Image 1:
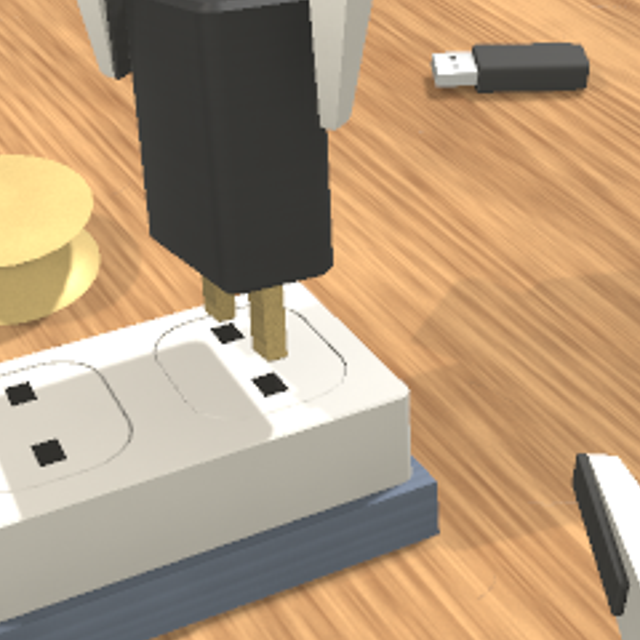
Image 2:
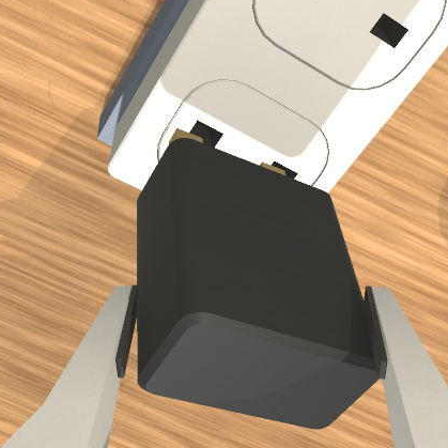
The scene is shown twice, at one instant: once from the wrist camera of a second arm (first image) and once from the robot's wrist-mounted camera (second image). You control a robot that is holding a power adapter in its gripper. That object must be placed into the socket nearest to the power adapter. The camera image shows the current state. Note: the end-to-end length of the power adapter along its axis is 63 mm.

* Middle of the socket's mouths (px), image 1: [247, 357]
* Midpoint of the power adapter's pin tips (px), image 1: [244, 335]
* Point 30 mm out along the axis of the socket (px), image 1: [231, 218]
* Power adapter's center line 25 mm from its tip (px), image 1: [234, 206]
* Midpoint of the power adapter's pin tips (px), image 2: [228, 155]
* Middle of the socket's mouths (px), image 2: [243, 155]
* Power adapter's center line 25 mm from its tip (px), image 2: [240, 227]
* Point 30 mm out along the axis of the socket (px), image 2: [252, 225]
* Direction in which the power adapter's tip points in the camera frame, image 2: [-0.12, -0.68, 0.72]
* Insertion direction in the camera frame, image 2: [-0.06, -0.60, 0.80]
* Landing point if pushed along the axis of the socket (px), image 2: [226, 136]
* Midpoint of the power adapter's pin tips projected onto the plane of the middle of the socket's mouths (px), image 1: [249, 376]
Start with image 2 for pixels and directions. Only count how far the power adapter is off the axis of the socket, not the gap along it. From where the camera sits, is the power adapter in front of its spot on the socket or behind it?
in front
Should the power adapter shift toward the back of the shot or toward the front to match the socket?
Toward the back
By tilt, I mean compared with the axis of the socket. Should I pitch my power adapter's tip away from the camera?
Yes.
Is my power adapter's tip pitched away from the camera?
No.
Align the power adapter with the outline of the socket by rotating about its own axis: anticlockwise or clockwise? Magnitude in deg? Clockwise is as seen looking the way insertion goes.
3° clockwise
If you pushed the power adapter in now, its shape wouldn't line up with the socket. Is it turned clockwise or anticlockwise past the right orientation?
It's turned anticlockwise past it.
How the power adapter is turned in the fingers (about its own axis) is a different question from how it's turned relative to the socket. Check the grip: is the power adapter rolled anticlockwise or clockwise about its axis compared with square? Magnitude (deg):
30° clockwise
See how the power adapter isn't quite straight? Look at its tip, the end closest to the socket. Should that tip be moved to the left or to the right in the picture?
Right
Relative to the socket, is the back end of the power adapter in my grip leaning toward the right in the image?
Yes
